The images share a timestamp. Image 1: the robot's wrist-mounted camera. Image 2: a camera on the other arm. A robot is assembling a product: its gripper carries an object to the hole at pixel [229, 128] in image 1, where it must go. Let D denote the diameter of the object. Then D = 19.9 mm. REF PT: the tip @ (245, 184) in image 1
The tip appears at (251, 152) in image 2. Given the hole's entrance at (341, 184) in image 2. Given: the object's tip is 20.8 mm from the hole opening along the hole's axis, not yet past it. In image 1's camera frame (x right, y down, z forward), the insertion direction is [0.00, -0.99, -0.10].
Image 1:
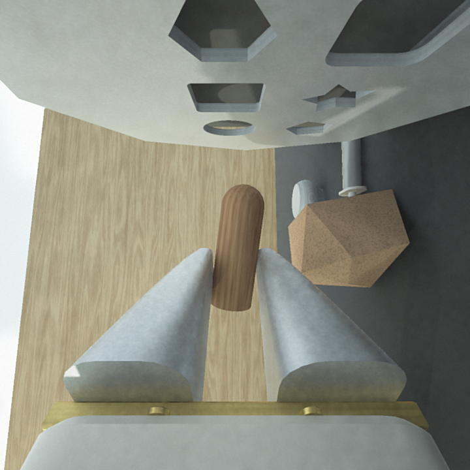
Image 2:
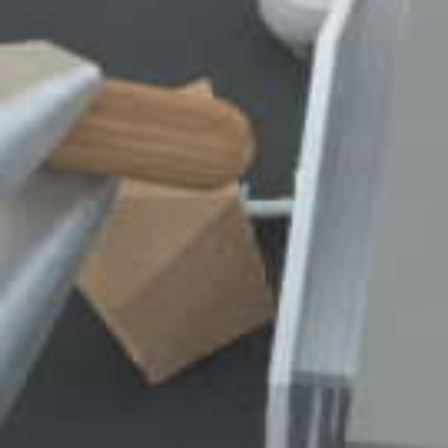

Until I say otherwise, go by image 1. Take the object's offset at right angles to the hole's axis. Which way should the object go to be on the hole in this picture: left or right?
left
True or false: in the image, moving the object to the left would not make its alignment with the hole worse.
True
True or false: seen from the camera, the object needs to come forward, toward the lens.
True
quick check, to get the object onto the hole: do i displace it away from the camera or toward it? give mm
toward the camera, 14.0 mm
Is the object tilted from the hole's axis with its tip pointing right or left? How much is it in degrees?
right, 7°
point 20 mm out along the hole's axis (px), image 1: (229, 179)
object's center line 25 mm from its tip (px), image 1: (238, 238)
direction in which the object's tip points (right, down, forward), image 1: [0.12, -0.99, -0.10]
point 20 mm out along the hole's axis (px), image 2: (241, 175)
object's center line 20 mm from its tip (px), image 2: (158, 136)
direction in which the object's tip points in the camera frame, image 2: [0.98, 0.17, 0.02]
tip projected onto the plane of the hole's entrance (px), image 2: (349, 161)
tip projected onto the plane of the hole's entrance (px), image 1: (245, 138)
